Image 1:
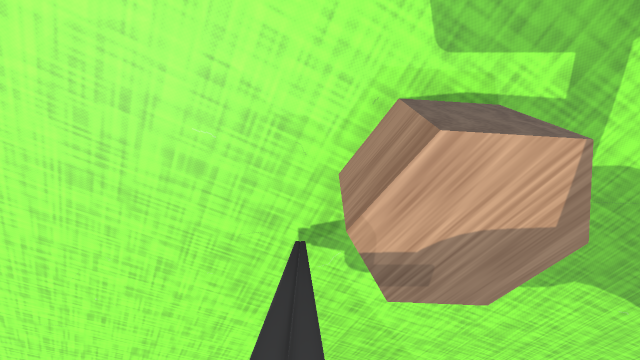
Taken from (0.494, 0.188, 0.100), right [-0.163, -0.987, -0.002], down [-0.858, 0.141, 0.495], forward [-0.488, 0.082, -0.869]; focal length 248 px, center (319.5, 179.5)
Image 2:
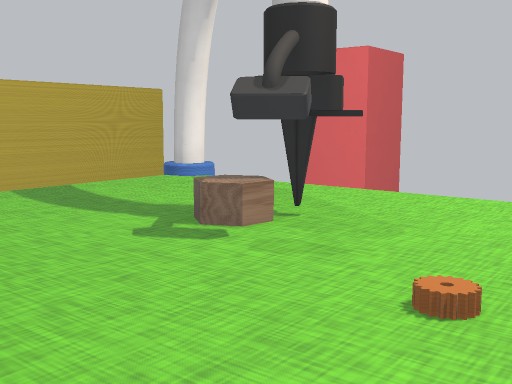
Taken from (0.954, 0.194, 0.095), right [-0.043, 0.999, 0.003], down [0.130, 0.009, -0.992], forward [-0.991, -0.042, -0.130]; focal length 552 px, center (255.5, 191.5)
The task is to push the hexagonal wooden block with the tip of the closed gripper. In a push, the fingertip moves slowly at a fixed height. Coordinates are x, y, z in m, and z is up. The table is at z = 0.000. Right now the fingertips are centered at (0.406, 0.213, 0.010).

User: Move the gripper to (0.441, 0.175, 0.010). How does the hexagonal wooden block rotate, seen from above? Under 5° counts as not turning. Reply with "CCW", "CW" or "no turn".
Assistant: CW

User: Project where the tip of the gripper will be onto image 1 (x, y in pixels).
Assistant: (374, 177)

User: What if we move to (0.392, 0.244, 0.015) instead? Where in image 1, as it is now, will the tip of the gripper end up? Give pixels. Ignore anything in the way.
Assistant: (245, 284)

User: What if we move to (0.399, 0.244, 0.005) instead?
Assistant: (247, 257)
